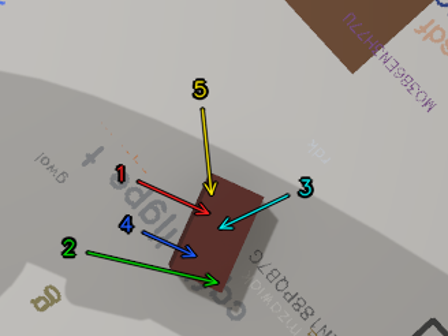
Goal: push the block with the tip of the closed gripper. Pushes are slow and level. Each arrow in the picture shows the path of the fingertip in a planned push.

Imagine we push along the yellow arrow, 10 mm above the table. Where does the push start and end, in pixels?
From [202, 109] to [211, 194]

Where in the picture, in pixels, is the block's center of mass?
[215, 231]

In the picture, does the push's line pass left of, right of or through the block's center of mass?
Through it

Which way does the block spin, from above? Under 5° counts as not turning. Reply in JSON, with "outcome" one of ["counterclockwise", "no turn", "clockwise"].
{"outcome": "no turn"}
